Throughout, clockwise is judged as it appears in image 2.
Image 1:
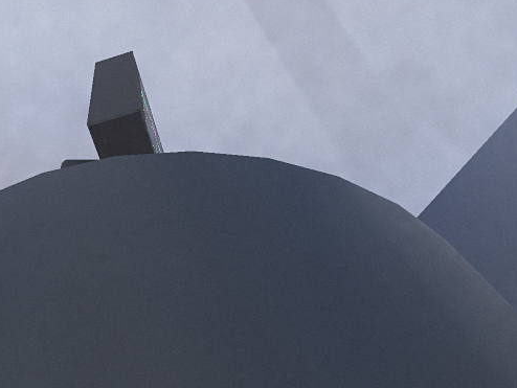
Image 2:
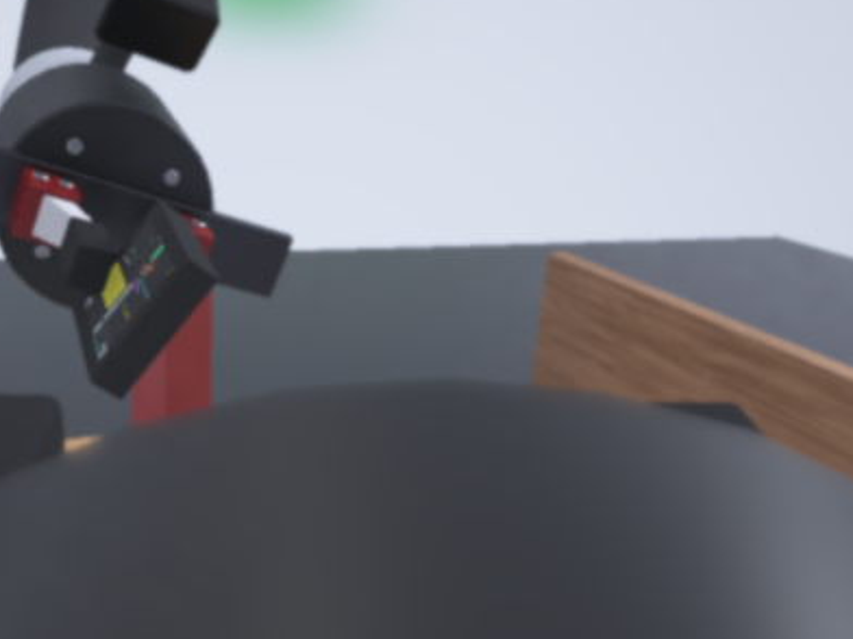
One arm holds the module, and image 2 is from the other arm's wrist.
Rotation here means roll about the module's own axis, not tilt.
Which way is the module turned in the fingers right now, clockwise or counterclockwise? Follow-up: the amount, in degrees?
19° clockwise
